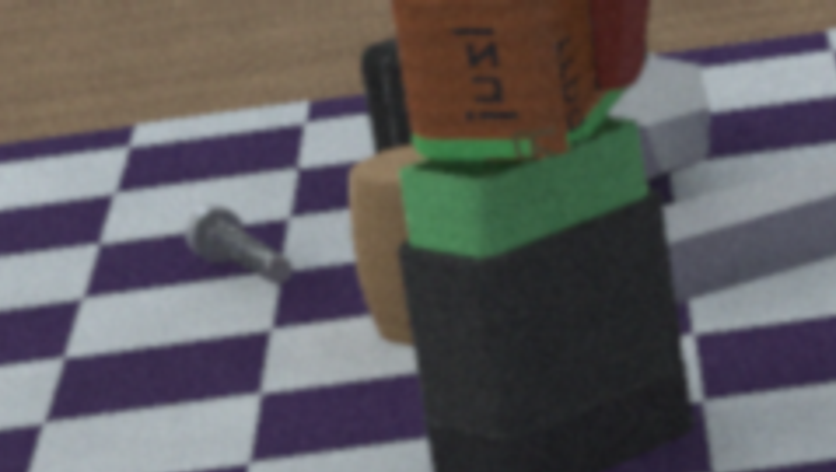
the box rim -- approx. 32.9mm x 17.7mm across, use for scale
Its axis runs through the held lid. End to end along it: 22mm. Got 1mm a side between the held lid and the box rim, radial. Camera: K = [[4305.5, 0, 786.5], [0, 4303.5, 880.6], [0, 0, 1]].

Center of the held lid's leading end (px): [531, 108]
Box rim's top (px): [518, 145]
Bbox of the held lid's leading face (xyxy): [417, 59, 643, 160]
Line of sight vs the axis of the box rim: 76°
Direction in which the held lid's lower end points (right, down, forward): [0.11, 0.86, 0.49]
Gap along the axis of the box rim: 4.8 mm
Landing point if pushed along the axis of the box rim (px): [536, 141]
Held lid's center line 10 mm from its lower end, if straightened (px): [521, 39]
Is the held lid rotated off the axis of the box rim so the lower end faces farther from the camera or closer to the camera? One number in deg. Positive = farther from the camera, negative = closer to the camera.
5
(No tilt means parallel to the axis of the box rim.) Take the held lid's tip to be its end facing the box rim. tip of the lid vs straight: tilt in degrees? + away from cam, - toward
+5°
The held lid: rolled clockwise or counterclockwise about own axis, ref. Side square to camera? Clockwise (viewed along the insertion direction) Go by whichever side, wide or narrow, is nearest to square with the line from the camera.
Clockwise
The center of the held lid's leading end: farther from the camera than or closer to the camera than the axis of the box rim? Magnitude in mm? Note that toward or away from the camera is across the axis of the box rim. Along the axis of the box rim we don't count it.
0.7 mm farther
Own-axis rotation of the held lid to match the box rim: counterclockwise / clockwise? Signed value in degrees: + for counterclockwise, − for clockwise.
-28
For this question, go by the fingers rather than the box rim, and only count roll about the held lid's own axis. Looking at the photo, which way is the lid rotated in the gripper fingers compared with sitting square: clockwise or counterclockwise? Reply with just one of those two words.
counterclockwise
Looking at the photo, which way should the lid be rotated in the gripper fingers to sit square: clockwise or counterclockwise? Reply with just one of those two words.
clockwise
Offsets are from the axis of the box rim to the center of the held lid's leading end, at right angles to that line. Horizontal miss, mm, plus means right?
2.6 mm
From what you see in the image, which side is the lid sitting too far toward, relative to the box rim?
The right
